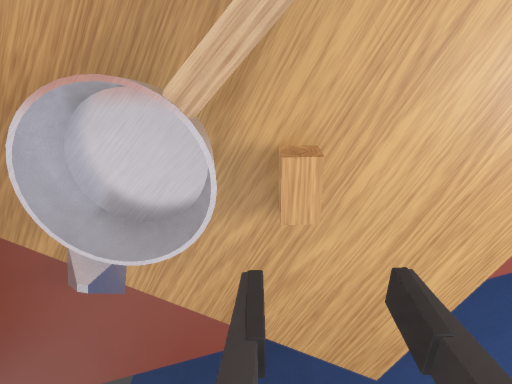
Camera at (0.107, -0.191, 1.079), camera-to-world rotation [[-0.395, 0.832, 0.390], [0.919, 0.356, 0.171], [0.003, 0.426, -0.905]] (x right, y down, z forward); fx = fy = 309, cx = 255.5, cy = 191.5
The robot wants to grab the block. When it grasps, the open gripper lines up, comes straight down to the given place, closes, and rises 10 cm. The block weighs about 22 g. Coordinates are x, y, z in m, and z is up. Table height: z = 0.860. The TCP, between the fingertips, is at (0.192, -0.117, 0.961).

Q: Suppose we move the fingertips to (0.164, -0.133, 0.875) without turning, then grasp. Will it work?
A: Yes

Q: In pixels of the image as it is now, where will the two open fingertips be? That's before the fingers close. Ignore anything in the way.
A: (256, 165) and (344, 163)

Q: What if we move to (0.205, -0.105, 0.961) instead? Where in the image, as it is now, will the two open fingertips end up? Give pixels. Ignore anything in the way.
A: (274, 313) and (393, 311)

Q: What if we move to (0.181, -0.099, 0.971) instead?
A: (308, 297) and (441, 295)

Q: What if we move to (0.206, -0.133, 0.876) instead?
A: (233, 213) and (315, 212)

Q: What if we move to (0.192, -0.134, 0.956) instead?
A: (232, 270) and (355, 268)
